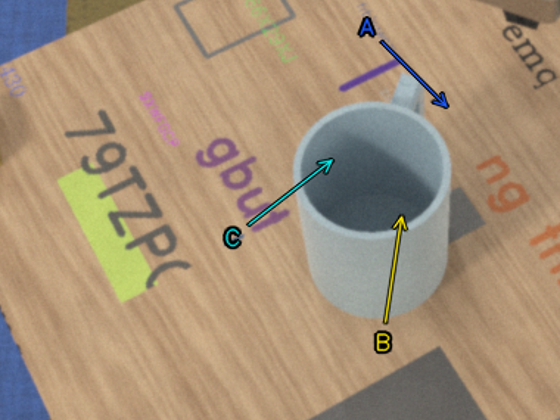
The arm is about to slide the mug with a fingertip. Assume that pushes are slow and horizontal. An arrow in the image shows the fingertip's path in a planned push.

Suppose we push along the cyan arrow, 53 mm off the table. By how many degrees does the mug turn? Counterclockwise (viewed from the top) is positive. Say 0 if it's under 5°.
-36
